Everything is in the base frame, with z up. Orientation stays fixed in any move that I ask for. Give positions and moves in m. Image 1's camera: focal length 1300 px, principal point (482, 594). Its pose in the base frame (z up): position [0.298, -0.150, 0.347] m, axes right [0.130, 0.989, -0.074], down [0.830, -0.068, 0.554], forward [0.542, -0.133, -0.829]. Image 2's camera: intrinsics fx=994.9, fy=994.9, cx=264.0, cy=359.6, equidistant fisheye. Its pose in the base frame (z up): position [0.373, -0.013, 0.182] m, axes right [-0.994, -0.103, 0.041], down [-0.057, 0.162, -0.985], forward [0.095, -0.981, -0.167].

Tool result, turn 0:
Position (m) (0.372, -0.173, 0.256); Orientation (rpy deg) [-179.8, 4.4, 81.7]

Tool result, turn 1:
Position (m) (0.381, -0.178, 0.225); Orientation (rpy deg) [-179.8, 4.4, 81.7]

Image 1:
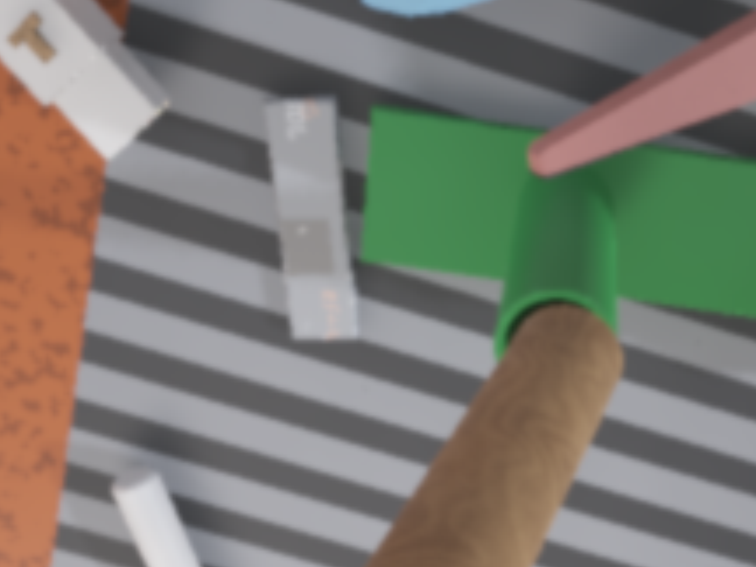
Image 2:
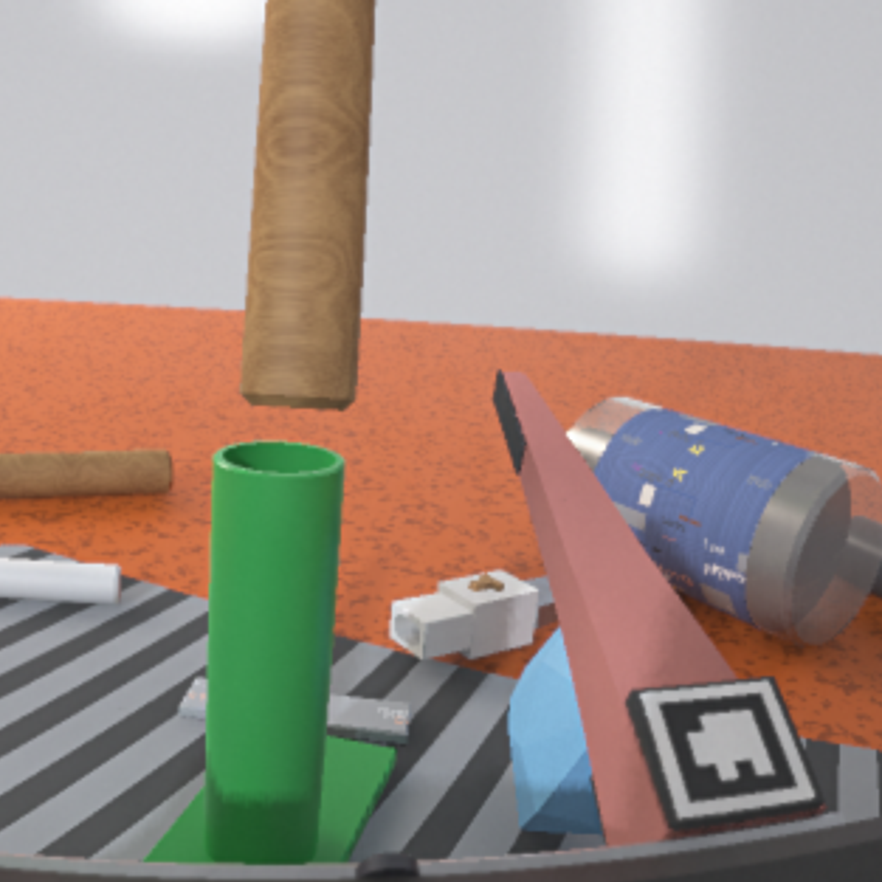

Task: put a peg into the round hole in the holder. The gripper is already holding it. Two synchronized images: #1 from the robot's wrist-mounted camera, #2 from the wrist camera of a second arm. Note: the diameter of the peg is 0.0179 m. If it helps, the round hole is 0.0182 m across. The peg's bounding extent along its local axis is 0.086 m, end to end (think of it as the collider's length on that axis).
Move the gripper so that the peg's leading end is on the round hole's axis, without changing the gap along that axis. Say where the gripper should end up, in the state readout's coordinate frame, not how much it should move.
(0.384, -0.181, 0.225)
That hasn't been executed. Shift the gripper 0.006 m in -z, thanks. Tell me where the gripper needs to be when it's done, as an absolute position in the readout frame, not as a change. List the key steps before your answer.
Now at (0.381, -0.178, 0.225)
Move by (0.000, 0.000, -0.006)
x: 0.381 + 0.000 = 0.381
y: -0.178 + 0.000 = -0.178
z: 0.225 - 0.006 = 0.219
So: (0.381, -0.178, 0.219)
